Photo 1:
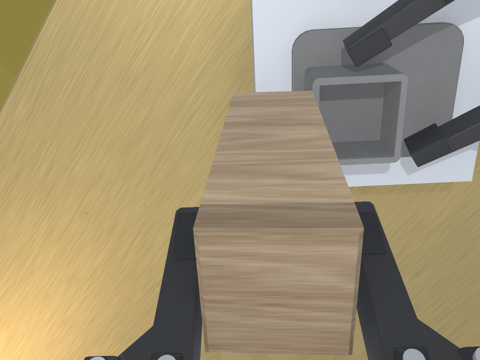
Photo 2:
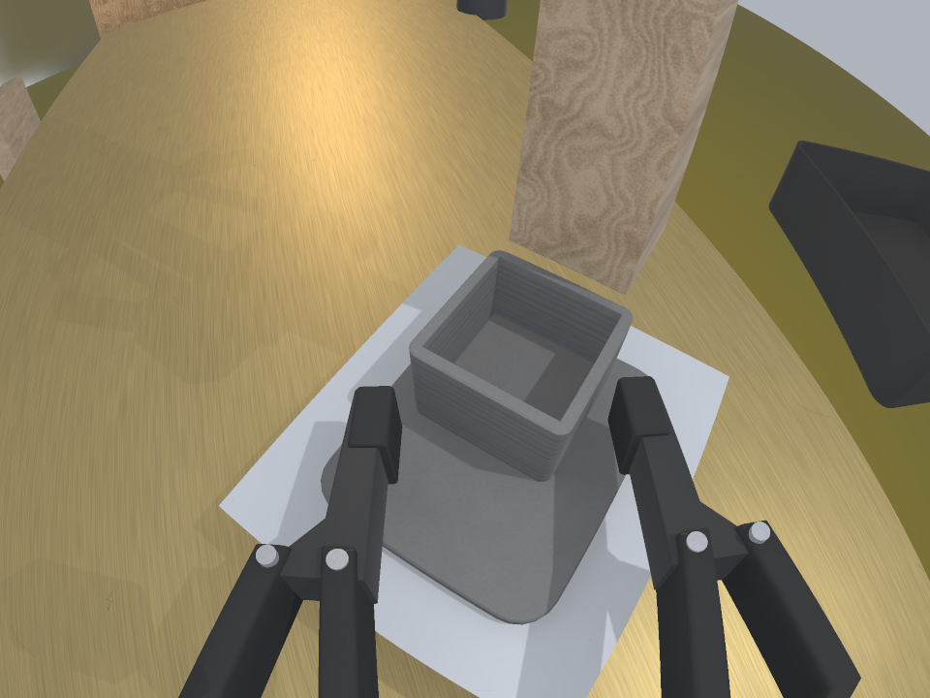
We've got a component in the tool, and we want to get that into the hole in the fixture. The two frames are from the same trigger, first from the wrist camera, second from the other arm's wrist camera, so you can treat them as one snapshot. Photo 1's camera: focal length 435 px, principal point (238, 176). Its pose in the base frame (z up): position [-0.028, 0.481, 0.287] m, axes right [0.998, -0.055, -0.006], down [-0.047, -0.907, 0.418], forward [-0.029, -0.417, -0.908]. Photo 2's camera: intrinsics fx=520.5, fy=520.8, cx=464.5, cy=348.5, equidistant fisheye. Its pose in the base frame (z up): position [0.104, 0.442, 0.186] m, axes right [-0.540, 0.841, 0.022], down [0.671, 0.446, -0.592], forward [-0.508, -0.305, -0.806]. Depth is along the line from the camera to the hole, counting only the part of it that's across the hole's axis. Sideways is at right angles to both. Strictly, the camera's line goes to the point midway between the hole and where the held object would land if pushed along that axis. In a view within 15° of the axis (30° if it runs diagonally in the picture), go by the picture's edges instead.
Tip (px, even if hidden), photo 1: (272, 128)
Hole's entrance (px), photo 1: (358, 122)
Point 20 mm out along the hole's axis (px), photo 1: (369, 136)
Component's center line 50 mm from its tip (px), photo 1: (274, 170)
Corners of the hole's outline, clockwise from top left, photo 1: (319, 85), (401, 81), (394, 157), (317, 160)
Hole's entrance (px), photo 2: (527, 329)
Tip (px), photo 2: (590, 237)
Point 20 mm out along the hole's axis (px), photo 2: (537, 274)
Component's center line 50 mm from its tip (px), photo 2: (628, 85)
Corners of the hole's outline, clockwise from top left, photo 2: (500, 256), (622, 314), (560, 421), (421, 346)
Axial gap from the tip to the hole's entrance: 1.1 mm
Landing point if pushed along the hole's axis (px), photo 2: (589, 240)
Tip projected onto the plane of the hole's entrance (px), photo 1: (272, 127)
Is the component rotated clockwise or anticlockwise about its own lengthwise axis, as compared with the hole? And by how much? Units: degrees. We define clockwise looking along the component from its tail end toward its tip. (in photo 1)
Clockwise, 1°
